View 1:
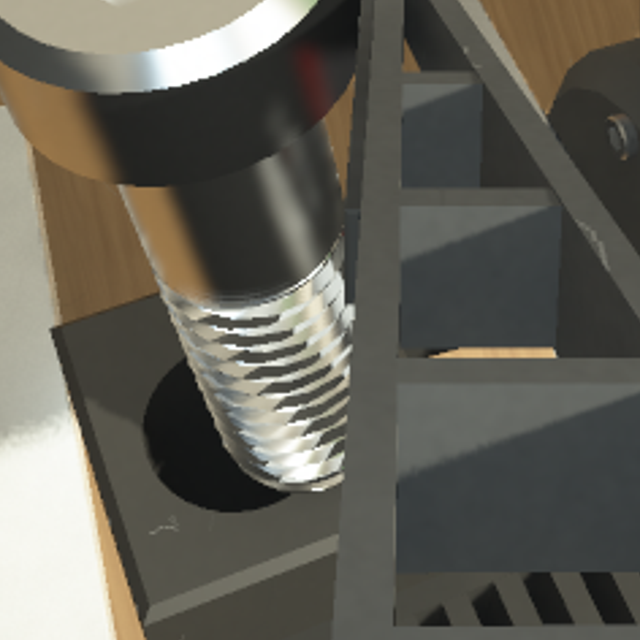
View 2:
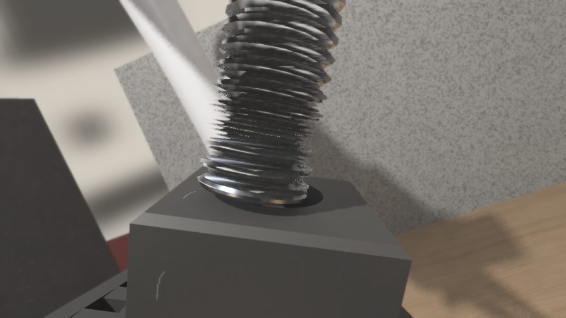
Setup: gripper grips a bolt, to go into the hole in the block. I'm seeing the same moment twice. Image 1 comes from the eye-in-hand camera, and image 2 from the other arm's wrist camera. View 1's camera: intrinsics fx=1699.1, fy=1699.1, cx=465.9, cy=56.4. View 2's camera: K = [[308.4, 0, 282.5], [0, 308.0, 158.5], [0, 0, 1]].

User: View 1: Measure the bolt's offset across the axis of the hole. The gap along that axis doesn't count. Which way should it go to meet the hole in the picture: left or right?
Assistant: Left

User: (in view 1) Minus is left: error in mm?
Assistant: 6.3 mm

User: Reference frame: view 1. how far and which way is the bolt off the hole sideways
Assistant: 6.3 mm right

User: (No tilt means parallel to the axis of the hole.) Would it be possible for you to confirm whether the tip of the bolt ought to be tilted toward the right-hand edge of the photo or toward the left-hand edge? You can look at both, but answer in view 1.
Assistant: It ought to be tilted toward the left-hand edge.
